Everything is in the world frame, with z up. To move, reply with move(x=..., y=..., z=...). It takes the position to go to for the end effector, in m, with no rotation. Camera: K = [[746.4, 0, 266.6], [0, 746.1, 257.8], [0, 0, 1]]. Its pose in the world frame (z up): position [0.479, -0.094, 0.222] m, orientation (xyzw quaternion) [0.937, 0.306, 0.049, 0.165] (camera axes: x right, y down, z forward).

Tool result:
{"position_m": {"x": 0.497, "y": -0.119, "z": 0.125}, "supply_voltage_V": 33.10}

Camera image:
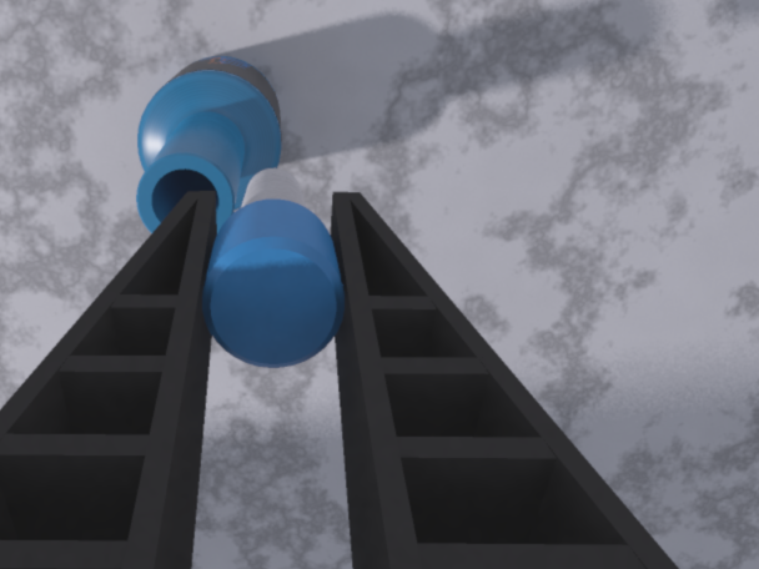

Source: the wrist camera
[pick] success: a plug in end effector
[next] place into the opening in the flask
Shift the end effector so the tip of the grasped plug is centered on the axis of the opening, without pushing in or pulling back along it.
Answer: move(x=0.486, y=-0.131, z=0.125)
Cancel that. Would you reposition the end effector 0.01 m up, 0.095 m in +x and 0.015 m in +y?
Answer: move(x=0.592, y=-0.104, z=0.135)
